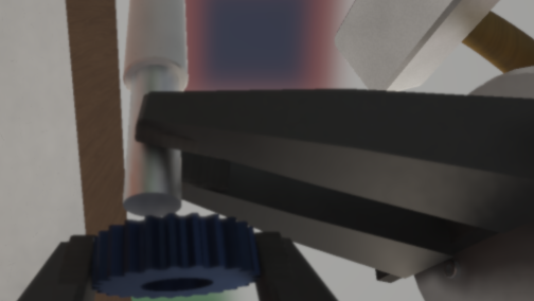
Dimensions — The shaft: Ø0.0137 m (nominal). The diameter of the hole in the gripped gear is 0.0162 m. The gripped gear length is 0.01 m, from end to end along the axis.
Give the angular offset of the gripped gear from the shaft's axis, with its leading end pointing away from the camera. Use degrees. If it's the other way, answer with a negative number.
-4.9

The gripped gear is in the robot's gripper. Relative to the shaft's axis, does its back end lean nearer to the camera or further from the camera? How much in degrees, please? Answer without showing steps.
4.9 degrees further

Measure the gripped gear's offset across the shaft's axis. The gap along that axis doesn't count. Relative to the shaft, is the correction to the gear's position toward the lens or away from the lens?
Toward the lens

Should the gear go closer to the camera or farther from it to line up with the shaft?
Closer

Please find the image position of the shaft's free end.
x=152, y=205

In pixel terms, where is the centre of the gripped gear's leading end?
x=174, y=239

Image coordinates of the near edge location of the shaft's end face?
x=151, y=192

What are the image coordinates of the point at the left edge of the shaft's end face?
x=123, y=205

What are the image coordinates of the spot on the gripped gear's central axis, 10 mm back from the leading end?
x=177, y=284

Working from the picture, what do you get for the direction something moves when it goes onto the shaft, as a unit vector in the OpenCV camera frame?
[-0.02, -0.82, 0.57]

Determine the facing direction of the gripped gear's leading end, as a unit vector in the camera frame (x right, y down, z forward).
[-0.06, -0.86, 0.50]

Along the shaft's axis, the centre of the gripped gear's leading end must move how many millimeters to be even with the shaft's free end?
6.7 mm

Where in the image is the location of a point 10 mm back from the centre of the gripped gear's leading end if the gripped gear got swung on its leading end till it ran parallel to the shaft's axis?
x=175, y=283

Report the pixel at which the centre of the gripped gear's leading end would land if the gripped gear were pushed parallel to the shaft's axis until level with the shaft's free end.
x=174, y=212
